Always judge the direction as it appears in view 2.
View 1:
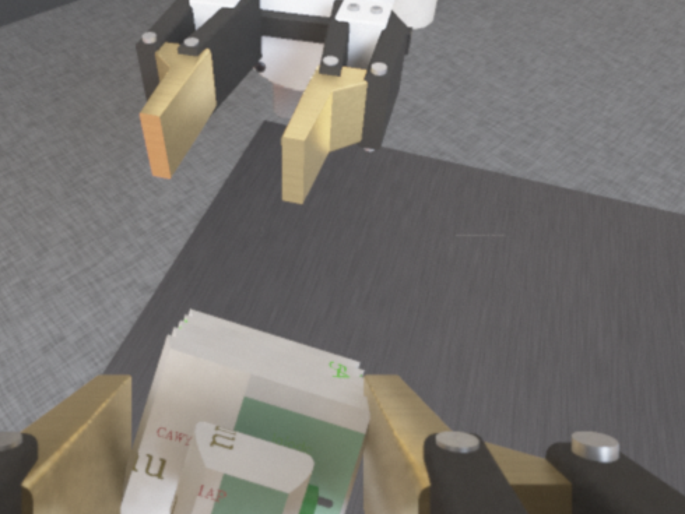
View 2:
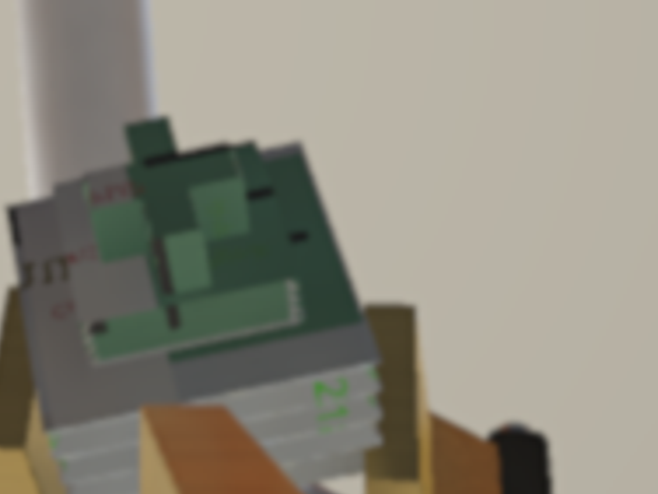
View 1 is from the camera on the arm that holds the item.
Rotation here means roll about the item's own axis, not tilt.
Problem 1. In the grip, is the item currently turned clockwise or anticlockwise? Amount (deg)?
Anticlockwise, 17 deg
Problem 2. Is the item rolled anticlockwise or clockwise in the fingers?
Anticlockwise
